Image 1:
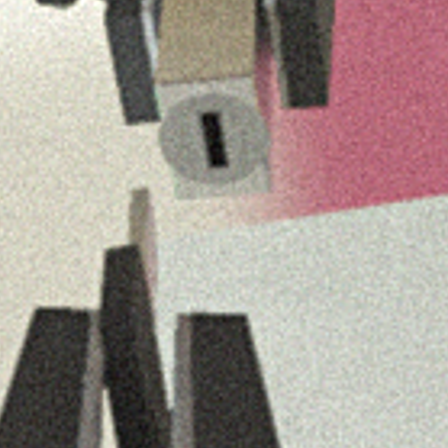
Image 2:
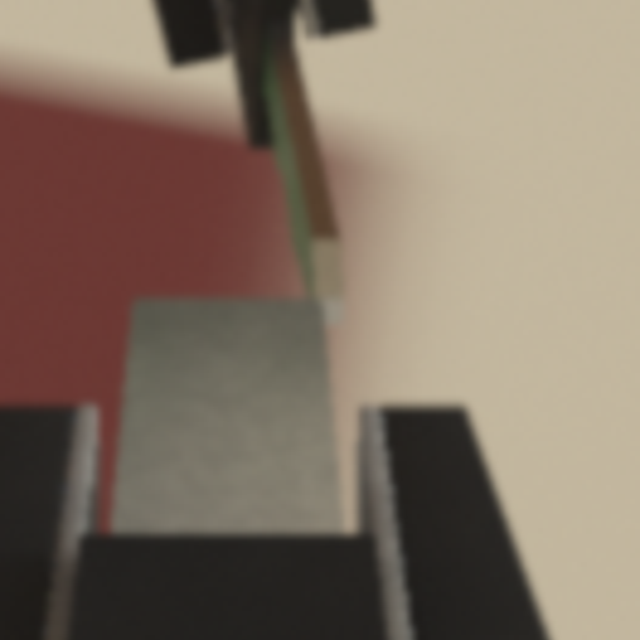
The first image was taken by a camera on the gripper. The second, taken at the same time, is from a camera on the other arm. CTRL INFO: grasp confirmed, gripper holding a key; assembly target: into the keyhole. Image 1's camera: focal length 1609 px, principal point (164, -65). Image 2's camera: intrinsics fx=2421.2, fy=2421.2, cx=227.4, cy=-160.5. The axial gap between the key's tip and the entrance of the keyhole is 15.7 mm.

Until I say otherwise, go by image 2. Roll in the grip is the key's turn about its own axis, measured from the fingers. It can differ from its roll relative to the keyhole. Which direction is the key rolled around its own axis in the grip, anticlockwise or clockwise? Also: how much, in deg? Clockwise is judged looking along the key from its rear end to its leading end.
11° anticlockwise
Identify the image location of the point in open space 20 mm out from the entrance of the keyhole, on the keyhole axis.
(227, 310)
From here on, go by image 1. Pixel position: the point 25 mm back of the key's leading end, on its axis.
(142, 302)
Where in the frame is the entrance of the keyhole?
(214, 140)
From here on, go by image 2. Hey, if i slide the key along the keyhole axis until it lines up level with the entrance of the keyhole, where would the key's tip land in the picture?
(338, 404)
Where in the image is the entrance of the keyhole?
(227, 428)
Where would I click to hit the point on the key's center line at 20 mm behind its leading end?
(295, 152)
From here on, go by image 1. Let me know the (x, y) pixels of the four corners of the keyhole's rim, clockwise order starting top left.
(198, 112), (219, 110), (229, 167), (208, 169)
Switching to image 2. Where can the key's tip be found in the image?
(329, 311)
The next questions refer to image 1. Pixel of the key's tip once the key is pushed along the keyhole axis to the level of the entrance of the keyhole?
(154, 134)
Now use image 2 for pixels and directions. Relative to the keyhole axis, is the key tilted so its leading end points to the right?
yes
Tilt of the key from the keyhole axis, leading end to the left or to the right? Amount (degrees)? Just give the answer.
5° right
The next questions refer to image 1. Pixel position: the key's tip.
(145, 211)
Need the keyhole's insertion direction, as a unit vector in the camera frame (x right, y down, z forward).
[0.06, -0.49, 0.87]
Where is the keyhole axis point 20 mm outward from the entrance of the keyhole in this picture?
(208, 241)
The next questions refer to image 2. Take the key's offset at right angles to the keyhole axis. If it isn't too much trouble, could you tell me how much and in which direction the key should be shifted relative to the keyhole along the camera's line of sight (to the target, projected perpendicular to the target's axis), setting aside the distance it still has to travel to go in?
1.4 mm away from the camera
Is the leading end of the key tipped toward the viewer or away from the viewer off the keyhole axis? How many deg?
17° away
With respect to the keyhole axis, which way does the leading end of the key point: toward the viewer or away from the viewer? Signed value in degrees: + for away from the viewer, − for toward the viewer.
17
